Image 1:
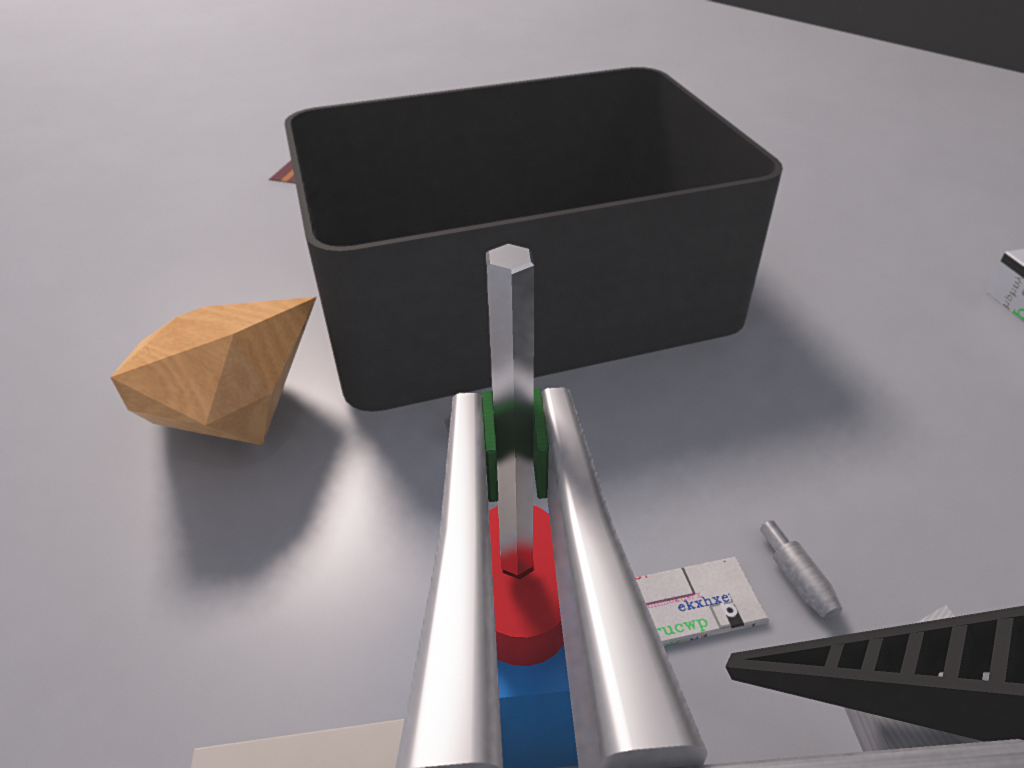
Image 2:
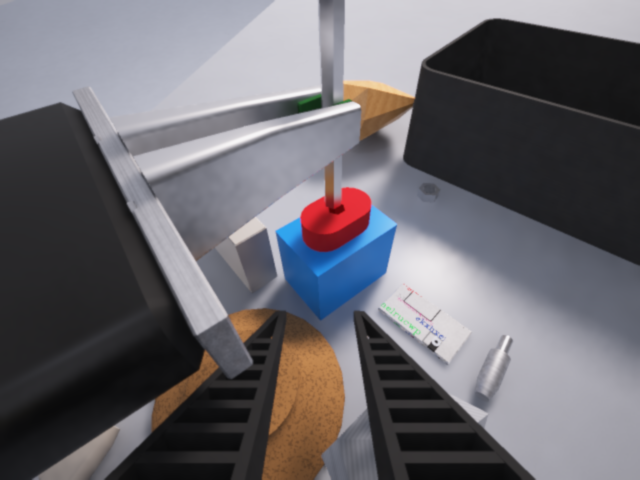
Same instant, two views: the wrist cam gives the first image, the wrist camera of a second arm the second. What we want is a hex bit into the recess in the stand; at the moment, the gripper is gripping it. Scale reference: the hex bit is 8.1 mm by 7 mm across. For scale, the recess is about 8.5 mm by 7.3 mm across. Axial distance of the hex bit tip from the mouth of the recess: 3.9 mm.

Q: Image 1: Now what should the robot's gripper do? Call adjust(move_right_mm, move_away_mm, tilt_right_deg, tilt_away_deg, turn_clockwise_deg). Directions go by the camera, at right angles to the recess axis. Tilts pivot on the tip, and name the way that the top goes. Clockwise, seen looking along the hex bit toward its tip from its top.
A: adjust(0.3, 1.9, 0, 1, -1)
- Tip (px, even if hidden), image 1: [516, 560]
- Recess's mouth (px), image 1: [517, 563]
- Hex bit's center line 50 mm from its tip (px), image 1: [512, 399]
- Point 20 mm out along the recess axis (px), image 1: [516, 508]
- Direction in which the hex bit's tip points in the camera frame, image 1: [0.01, 0.73, 0.68]
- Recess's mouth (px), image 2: [336, 208]
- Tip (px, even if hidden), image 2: [332, 203]
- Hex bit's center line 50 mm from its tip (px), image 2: [331, 93]
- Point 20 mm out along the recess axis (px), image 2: [337, 173]
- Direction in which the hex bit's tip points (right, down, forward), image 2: [0.04, 0.64, 0.76]
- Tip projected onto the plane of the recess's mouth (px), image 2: [332, 209]
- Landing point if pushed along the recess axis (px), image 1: [516, 570]
